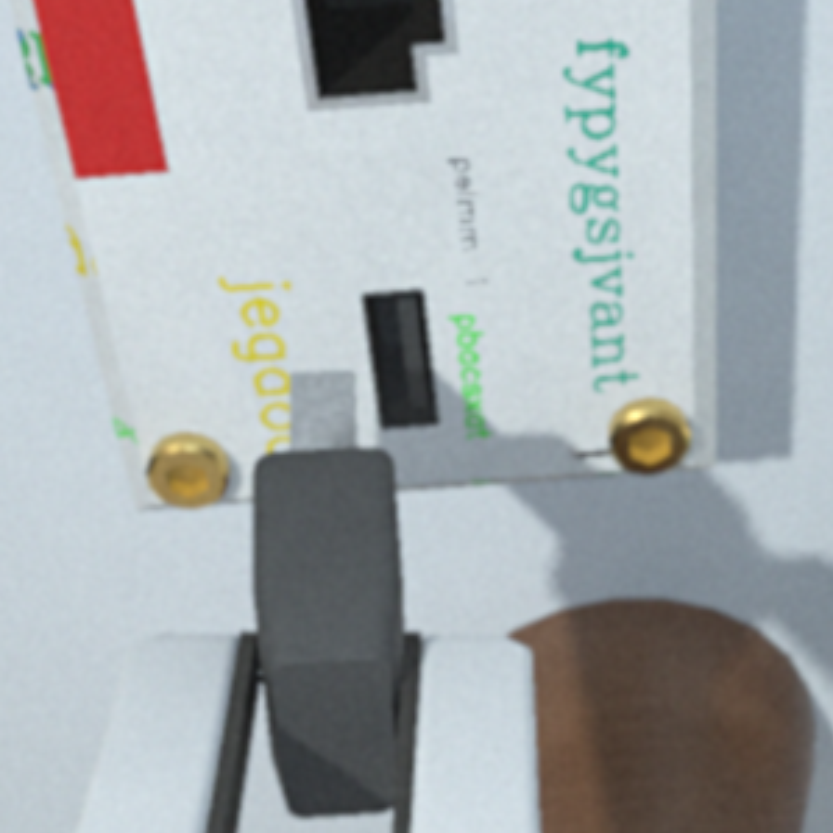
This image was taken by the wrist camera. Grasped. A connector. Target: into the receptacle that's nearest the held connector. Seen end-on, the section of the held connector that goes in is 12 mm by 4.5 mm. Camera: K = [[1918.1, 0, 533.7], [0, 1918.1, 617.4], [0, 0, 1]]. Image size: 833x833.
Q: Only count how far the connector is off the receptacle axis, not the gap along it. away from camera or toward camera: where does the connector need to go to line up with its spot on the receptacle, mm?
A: toward camera, 0.7 mm
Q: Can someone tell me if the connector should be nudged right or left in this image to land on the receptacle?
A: It should be nudged right.
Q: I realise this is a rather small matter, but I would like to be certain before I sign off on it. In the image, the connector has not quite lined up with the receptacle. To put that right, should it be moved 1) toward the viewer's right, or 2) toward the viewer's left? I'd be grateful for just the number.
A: 1
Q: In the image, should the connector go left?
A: No
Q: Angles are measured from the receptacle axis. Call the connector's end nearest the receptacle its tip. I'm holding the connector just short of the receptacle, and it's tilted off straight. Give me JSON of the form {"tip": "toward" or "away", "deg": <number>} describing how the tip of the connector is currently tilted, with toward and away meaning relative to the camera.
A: {"tip": "toward", "deg": 3}
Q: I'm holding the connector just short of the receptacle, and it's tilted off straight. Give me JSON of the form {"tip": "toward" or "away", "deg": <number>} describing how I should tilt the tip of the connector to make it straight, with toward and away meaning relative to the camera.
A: {"tip": "away", "deg": 3}
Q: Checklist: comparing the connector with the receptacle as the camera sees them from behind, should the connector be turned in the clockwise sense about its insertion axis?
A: No
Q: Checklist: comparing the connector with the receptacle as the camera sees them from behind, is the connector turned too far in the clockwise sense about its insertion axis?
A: Yes
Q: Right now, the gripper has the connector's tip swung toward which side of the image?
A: Left
